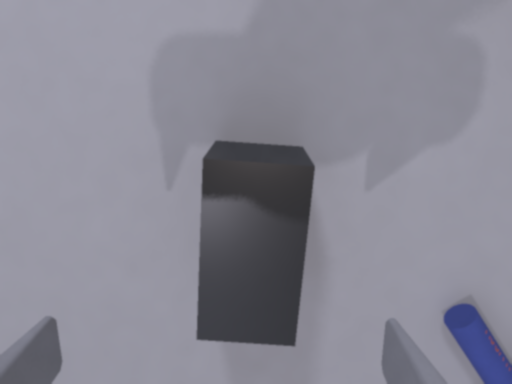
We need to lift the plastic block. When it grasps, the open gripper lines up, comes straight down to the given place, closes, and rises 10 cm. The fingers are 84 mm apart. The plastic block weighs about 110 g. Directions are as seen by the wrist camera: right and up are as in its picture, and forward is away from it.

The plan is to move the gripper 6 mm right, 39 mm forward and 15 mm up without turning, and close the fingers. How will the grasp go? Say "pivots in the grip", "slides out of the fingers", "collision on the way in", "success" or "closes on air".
closes on air

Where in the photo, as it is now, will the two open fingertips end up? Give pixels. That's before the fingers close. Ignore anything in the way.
[128, 260] and [365, 261]

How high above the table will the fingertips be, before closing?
48 mm

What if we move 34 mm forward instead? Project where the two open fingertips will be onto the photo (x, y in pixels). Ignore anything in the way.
[107, 304] and [352, 306]

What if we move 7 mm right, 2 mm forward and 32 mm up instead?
[89, 217] and [407, 218]

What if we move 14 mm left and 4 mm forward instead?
[13, 336] and [326, 338]
